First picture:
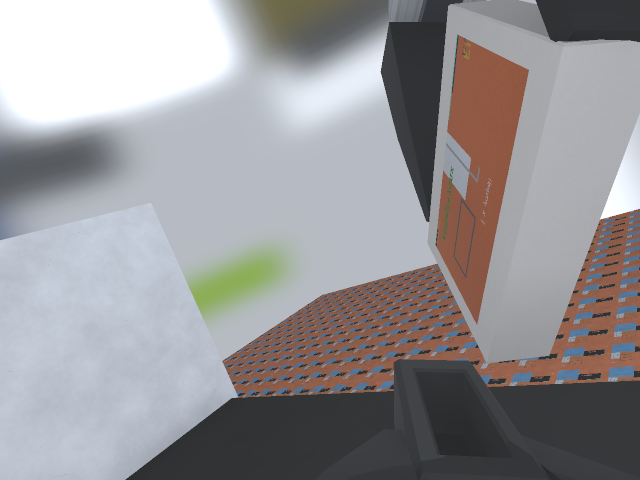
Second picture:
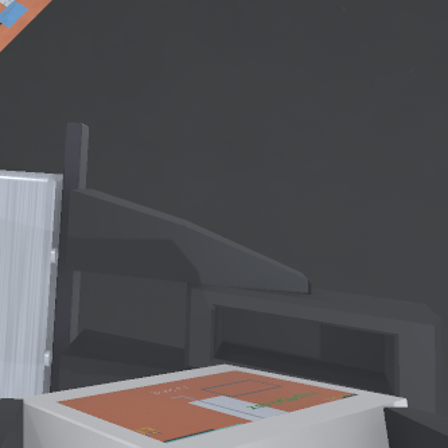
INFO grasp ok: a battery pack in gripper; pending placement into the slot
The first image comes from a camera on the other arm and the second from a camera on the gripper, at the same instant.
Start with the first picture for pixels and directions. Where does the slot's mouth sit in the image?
(454, 403)

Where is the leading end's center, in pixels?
(477, 291)

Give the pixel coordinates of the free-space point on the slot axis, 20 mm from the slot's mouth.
(454, 330)

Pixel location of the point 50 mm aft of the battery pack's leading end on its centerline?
(512, 108)

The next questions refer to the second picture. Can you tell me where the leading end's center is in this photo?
(307, 411)

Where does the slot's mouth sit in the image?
(298, 348)

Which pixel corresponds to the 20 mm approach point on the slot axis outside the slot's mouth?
(298, 368)

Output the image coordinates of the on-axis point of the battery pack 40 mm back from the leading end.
(190, 441)

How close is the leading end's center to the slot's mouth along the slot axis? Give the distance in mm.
30 mm

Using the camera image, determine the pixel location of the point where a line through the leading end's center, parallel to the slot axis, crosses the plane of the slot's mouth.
(306, 374)

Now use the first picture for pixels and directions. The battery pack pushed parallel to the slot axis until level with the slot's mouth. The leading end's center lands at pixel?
(477, 400)

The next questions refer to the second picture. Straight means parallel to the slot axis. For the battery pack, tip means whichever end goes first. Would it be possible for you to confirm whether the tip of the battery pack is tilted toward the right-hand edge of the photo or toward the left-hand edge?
It is tilted toward the right-hand edge.

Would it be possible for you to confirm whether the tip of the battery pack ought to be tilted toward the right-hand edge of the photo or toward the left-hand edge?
It ought to be tilted toward the left-hand edge.

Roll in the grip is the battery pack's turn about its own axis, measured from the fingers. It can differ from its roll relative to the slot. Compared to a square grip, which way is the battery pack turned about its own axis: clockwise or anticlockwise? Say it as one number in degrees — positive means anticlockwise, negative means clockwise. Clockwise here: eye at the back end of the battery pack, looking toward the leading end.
0.7

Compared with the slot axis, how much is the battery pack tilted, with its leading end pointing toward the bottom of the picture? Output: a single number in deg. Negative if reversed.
2.7

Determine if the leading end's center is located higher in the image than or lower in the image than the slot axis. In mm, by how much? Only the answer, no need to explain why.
lower, 7 mm

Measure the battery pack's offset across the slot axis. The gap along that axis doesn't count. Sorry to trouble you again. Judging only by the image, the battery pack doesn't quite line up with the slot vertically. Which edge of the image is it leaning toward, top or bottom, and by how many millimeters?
Bottom, 7 mm

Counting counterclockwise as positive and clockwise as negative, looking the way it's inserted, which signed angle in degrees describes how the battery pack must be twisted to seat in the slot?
-9.4°

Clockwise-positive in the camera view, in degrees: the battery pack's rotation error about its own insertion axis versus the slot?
-9.4°

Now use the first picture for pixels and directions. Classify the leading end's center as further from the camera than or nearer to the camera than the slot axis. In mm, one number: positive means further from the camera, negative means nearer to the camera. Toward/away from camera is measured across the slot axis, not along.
4
